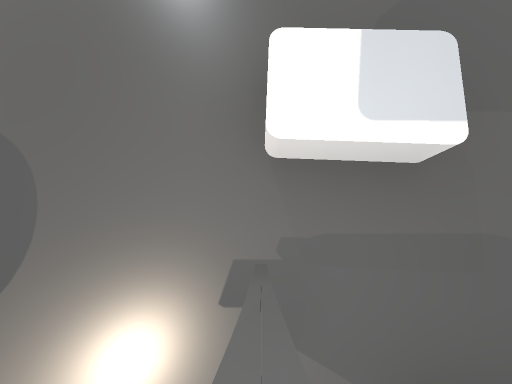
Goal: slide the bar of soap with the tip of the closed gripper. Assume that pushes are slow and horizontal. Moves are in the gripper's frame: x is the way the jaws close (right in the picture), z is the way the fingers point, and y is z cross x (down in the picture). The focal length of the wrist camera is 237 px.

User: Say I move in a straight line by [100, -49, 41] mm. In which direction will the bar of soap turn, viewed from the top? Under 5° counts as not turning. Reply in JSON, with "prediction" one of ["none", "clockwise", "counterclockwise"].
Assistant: {"prediction": "counterclockwise"}

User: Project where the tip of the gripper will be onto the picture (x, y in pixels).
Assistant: [483, 120]

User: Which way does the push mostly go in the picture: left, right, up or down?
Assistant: right

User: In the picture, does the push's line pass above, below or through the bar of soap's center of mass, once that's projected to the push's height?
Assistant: Below it
